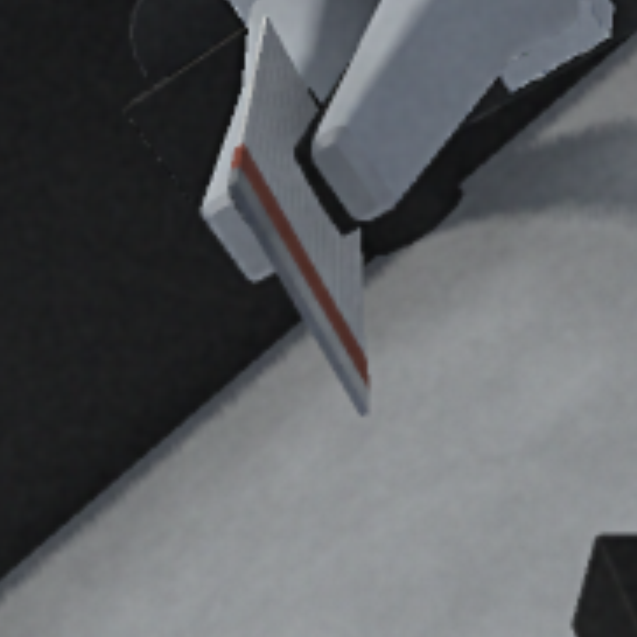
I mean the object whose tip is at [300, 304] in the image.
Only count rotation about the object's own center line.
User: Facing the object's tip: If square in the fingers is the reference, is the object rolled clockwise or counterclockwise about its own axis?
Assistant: Clockwise
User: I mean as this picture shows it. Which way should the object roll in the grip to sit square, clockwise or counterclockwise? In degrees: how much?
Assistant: 7.6 deg counterclockwise
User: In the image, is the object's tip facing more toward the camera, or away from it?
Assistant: Toward
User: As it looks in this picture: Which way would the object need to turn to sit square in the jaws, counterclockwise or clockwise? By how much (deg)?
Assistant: 7.6 deg counterclockwise
